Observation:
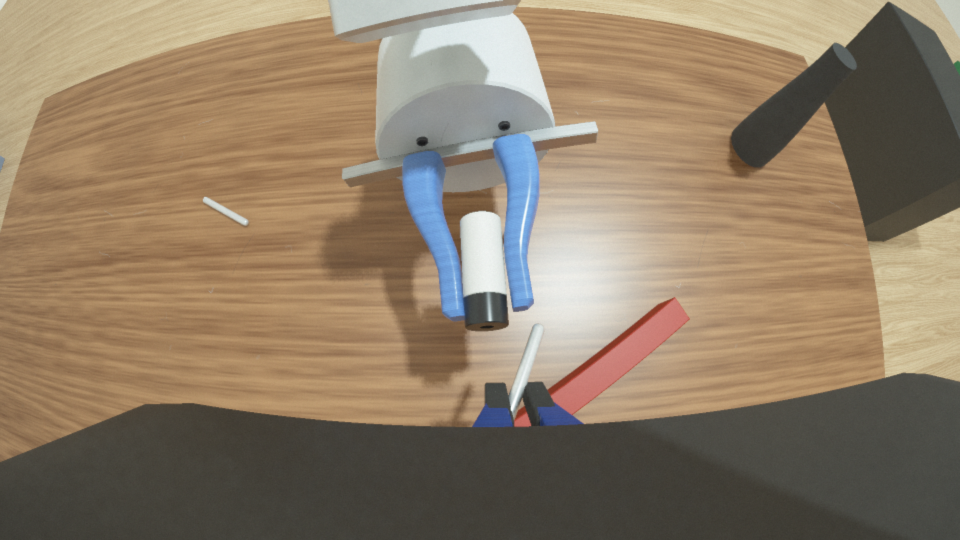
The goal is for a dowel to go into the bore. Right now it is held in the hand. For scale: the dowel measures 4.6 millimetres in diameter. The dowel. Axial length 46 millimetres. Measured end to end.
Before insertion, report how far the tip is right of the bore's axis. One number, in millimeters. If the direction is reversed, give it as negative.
+19
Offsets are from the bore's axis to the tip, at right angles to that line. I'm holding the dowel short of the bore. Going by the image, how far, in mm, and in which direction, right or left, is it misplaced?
19 mm, right
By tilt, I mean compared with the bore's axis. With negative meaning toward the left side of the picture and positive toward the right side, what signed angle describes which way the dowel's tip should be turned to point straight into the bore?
-22°
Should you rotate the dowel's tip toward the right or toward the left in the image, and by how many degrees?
Toward the left, 22°
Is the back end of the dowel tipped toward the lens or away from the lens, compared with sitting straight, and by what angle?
Toward the lens, 12°
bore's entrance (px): [487, 327]
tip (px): [540, 324]
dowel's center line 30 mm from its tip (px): [512, 403]
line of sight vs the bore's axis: 78 degrees
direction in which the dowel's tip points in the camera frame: [0.35, -0.82, 0.46]
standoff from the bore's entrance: 0 mm
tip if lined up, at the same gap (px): [487, 328]
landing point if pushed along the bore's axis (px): [539, 323]
